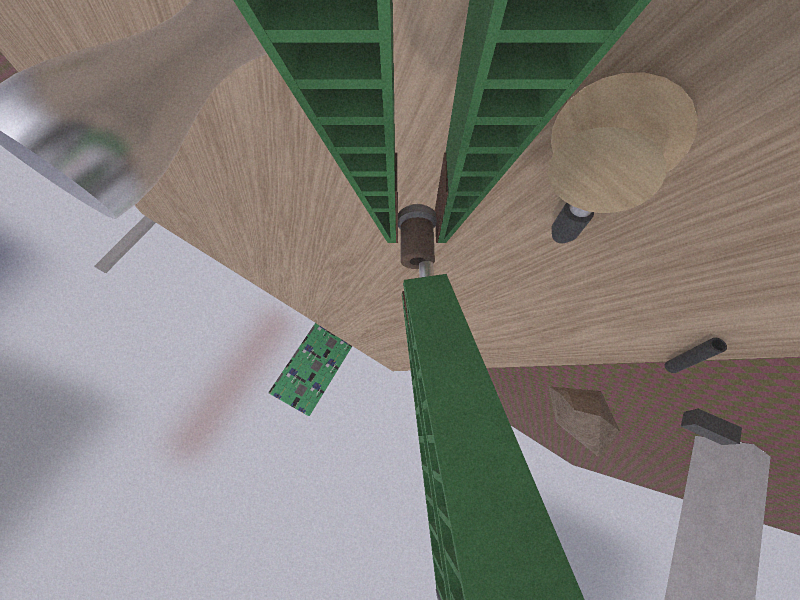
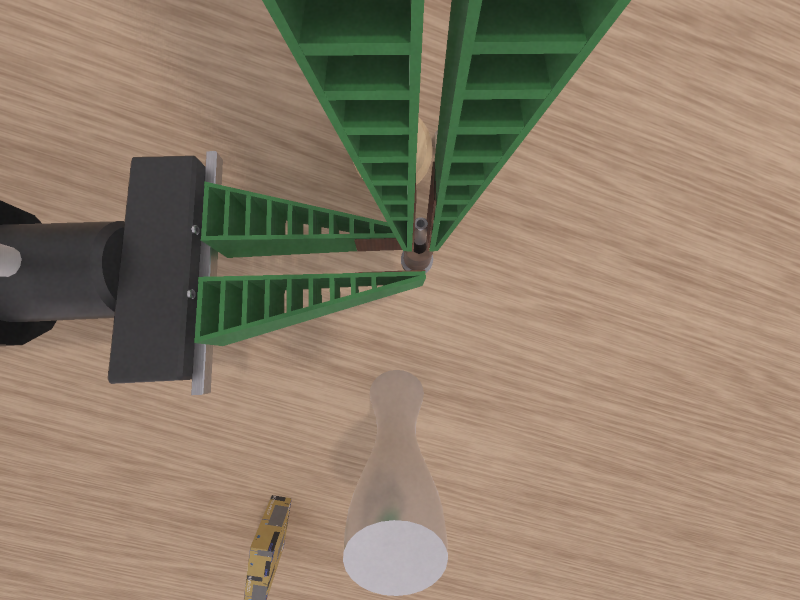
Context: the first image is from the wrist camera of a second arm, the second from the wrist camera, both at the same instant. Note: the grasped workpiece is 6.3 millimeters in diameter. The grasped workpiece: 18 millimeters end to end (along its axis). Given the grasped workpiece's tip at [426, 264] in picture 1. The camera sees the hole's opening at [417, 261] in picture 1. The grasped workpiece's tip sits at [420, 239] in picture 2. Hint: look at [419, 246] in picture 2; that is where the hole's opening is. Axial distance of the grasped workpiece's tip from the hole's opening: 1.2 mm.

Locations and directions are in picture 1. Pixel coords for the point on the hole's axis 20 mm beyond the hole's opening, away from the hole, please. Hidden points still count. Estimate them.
[418, 304]

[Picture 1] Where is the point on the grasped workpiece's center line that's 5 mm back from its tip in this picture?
[426, 274]

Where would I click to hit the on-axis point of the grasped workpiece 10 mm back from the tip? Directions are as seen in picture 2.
[420, 230]

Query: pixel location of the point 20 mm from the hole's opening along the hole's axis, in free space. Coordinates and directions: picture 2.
[421, 231]

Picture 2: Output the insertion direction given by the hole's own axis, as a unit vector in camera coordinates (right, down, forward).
[0.00, 0.19, 0.98]

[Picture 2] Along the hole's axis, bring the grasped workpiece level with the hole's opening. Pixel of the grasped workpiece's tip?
[419, 239]

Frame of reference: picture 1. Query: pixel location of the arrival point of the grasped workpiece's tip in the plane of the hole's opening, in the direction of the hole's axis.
[425, 262]

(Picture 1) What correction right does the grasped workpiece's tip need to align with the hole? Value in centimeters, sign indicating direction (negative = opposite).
-0.35

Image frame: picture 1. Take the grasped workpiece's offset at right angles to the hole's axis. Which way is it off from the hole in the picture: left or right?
Right

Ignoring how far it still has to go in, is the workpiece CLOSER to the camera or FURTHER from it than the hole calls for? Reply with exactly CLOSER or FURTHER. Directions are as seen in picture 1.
FURTHER

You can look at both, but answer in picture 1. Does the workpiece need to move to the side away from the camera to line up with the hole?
No
